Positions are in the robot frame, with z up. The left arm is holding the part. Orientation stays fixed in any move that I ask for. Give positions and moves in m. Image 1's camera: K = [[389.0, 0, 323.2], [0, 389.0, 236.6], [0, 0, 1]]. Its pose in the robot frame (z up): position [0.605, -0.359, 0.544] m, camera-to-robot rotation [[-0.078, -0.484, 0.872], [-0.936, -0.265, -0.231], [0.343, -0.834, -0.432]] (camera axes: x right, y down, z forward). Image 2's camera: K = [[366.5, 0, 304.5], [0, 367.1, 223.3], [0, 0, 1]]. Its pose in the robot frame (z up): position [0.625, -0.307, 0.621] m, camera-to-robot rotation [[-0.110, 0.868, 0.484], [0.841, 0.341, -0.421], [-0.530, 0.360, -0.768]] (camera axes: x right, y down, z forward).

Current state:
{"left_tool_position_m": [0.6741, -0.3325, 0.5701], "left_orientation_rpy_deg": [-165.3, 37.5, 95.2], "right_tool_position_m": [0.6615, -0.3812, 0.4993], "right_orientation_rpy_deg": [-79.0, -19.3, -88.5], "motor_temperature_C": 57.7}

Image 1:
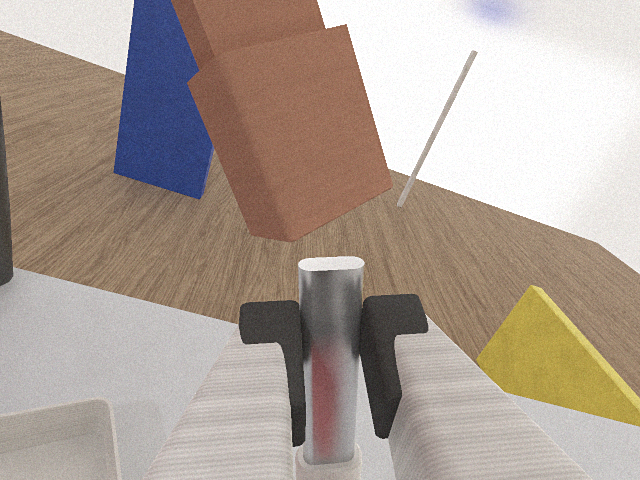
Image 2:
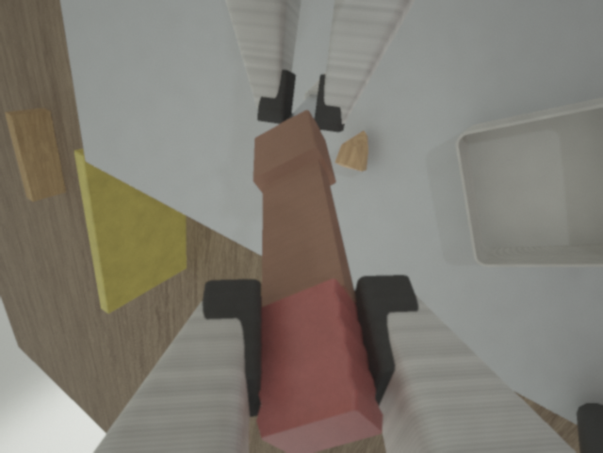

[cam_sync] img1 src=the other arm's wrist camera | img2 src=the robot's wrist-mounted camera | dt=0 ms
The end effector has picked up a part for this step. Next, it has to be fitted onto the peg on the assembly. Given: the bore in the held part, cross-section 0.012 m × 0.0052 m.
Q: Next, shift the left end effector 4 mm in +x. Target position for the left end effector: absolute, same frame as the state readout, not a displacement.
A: [0.6781, -0.3325, 0.5701]
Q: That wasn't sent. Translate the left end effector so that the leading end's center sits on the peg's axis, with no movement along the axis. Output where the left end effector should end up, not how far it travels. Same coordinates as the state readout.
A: [0.6759, -0.3342, 0.5706]
